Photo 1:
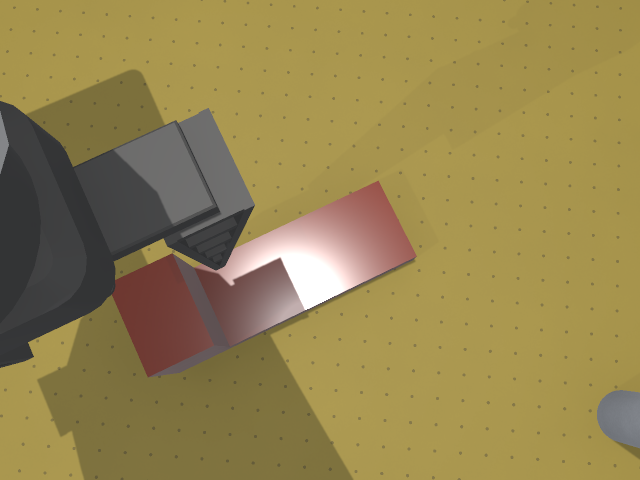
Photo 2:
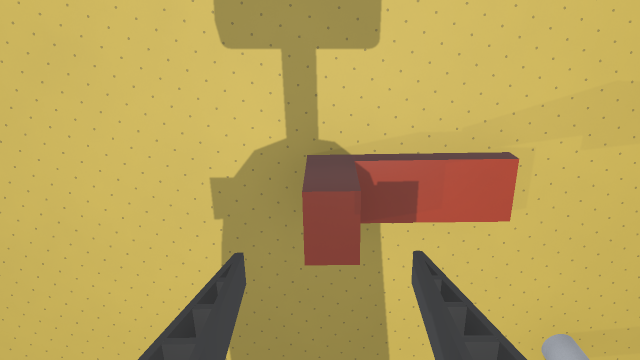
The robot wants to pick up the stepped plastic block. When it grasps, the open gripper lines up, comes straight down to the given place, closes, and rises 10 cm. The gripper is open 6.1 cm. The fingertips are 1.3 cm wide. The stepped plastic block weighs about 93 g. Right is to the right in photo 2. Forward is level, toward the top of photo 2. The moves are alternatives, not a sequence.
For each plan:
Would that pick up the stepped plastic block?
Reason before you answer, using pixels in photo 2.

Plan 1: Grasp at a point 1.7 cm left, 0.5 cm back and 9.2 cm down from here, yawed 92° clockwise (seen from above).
Open fingertips: (297, 237) and (296, 138)
Their height above the table: 0.8 cm
Way in: clear.
The fingers overlap it by 5.1 cm from their tips.
Width at the pads: 3.7 cm
Once gripped, the pads press on it head-on.
Weight: about 93 g
Center of mass: (376, 197), 3.8 cm horizontally from the middle of where it's gripped
The pads can hold that.
Answer: Yes

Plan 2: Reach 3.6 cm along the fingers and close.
Open fingertips: (259, 225) and (396, 223)
Their height above the table: 6.4 cm
Way in: clear.
Between the pads: nothing. They close 0.6 cm short of it.
Answer: No

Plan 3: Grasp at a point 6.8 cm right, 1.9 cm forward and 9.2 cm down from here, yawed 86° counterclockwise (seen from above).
Open fingertips: (442, 201) and (458, 95)
Their height above the table: 0.8 cm
Way in: a finger hits the stepped plastic block at (432, 208).
Answer: No

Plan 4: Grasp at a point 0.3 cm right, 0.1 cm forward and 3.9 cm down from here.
Open fingertips: (265, 219) and (401, 217)
Their height above the table: 6.1 cm
Way in: clear.
Between the pads: nothing. They close 0.2 cm short of it.
Answer: No

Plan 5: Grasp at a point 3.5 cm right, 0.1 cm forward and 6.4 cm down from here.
Open fingertips: (336, 199) and (457, 198)
Their height above the table: 3.7 cm
Way in: a finger hits the stepped plastic block at (330, 204).
Answer: No
